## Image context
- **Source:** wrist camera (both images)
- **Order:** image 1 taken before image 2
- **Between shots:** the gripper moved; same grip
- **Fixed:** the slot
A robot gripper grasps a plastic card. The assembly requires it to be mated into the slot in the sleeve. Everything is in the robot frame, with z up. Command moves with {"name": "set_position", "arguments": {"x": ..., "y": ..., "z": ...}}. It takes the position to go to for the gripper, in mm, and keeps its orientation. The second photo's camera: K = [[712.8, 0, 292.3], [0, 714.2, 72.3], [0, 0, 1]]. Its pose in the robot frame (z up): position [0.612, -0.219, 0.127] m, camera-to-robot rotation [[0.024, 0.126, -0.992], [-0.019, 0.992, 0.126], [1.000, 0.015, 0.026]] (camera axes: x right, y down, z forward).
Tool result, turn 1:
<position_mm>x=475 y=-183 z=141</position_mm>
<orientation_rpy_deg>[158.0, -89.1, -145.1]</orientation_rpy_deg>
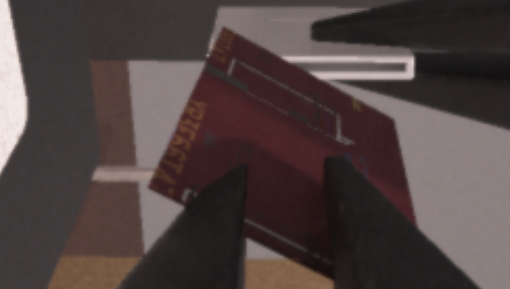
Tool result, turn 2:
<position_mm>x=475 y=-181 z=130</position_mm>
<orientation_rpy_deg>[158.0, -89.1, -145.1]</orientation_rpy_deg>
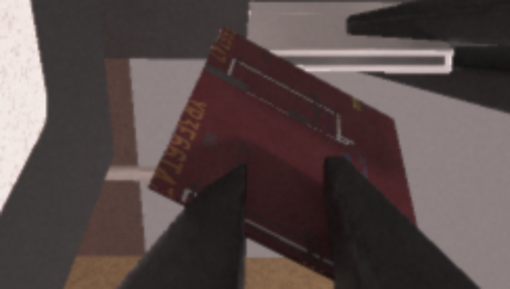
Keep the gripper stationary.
{"name": "set_position", "arguments": {"x": 475, "y": -181, "z": 130}}
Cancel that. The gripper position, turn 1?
x=475 y=-183 z=141
